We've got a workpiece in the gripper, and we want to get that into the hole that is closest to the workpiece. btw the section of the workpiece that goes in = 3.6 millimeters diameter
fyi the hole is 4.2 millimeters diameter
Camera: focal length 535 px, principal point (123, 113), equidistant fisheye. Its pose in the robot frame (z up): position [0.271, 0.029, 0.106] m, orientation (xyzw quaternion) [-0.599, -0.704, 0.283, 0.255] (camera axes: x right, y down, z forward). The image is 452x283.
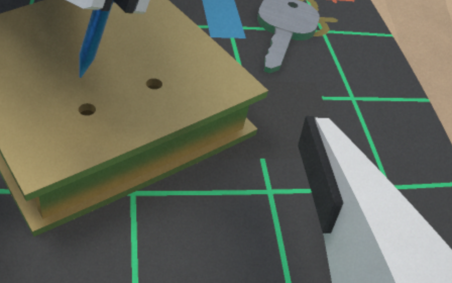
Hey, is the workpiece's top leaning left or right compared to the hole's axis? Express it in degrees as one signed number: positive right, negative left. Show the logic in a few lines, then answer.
Leading end at (80, 77)
10 mm back along its center line: (93, 36)
If it were straight, that would be at (78, 40)
The difference has a component of 14.6 px right
At about 4.83 px/mm, that's 14.6 / 4.83 = 3.0 mm
Its top leans asin(3.0 / 10) = 17° that way, so its leading end points left
Answer: +17
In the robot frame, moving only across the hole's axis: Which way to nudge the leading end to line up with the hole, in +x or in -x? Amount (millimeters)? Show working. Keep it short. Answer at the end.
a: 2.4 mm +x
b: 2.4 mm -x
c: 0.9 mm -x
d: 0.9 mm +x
Move right ≈ 1.2 mm, along [-0.23, 0.97, 0.00]
Move away from the camera ≈ 2.2 mm, along [-0.97, -0.23, 0.00]
x: 1.2 × -0.23 + 2.2 × -0.97 = -2.4 mm
Answer: b
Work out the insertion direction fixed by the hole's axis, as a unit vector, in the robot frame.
[0.00, 0.00, -1.00]
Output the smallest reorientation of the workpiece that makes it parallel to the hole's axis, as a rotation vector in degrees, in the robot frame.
[14, 16, 0]
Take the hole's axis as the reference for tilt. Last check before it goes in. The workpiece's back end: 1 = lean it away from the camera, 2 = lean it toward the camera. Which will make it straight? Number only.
2
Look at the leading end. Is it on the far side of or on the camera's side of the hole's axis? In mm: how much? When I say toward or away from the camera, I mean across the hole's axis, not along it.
camera's side, 2.2 mm
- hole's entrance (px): (87, 109)
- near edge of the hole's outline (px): (87, 115)
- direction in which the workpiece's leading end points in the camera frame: [-0.30, 0.81, 0.50]
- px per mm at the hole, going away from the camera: 3.0
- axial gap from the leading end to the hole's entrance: 12.1 mm
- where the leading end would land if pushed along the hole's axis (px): (82, 116)
